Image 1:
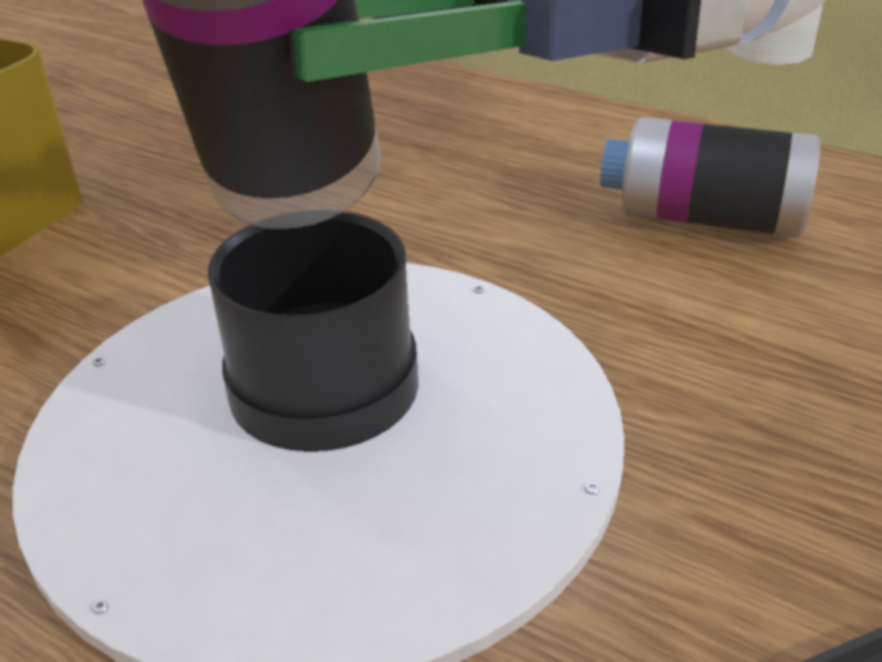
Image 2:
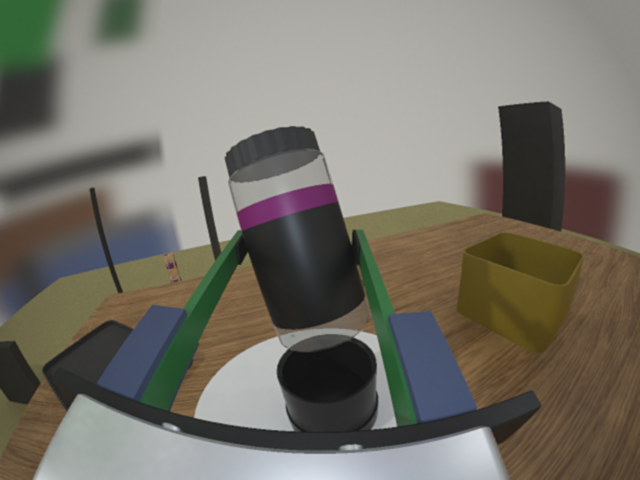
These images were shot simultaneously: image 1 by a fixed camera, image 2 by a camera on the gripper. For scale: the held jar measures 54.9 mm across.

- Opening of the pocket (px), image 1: (307, 259)
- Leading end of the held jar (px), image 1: (295, 170)
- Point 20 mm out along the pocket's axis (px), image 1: (300, 207)
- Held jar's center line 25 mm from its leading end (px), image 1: (279, 107)
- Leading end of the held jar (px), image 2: (325, 328)
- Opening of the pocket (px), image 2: (326, 364)
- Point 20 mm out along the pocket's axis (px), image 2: (322, 341)
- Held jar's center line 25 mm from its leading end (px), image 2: (312, 289)
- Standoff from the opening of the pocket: 3.17 cm
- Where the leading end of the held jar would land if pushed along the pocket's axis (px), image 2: (330, 365)
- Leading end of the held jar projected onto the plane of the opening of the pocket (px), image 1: (307, 254)

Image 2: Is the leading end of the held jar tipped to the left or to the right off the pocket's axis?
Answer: Right

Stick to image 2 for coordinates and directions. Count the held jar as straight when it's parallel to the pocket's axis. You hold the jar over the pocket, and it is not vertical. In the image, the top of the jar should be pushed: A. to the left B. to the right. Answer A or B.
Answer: B

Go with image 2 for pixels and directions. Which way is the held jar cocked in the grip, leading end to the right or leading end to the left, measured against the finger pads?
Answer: Right

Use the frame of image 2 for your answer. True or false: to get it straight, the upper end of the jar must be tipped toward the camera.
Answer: True

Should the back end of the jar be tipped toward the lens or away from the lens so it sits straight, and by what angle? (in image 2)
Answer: Toward the lens, 12°
